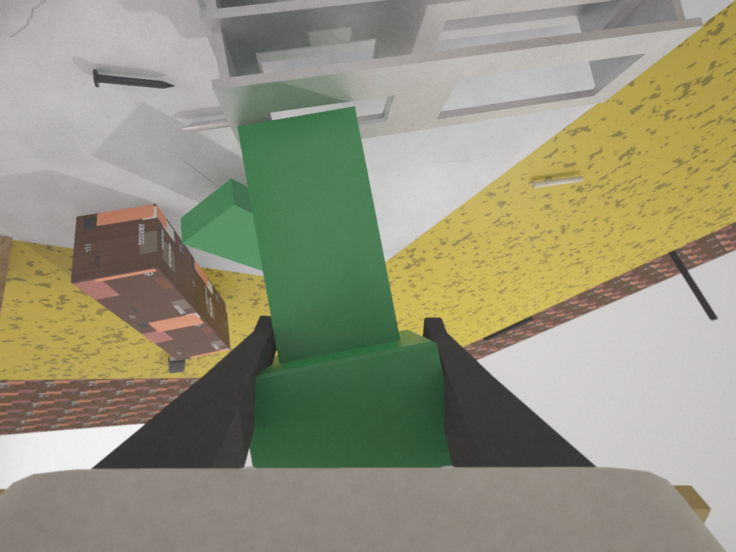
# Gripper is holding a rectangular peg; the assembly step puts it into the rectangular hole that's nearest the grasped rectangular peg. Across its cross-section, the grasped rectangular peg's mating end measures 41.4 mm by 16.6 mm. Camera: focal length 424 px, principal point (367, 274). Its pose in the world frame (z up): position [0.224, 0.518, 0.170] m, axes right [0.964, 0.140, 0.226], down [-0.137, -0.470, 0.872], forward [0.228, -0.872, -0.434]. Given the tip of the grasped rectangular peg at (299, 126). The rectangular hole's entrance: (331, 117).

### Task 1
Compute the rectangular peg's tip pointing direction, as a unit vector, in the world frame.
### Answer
[-0.03, 0.38, -0.92]
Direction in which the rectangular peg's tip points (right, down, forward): [-0.19, -0.98, 0.06]
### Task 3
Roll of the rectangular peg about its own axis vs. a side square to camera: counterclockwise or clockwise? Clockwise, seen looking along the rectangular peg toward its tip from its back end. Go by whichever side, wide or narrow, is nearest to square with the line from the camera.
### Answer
Counterclockwise
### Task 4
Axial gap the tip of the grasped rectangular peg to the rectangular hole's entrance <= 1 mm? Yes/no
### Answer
Yes
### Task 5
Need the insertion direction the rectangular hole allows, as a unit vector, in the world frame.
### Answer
[-0.04, 0.36, -0.93]
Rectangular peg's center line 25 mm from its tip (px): (311, 191)
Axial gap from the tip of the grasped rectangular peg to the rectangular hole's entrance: 1 mm
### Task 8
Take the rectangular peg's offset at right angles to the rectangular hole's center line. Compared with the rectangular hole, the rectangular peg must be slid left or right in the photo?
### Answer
Right
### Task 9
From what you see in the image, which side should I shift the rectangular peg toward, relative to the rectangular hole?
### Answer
The right
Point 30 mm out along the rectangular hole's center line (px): (347, 196)
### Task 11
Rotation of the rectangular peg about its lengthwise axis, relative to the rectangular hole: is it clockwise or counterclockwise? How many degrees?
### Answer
5° counterclockwise
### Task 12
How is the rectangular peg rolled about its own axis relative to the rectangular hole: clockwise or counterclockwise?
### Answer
Counterclockwise
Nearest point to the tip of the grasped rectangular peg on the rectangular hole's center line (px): (331, 119)
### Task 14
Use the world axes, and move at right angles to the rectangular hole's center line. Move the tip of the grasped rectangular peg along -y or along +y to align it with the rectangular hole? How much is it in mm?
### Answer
3 mm +y
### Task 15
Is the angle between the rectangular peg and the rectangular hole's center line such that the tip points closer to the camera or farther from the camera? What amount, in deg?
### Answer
1° closer
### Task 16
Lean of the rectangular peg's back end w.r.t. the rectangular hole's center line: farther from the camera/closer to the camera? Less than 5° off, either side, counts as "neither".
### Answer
neither
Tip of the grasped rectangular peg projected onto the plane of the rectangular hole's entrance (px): (299, 124)
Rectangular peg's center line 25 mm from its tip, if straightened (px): (312, 191)
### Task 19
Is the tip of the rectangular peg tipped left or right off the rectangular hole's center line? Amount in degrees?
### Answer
1° right
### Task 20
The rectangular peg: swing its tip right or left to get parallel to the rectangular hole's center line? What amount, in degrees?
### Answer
1° left
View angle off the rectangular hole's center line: 65°
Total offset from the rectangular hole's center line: 12 mm
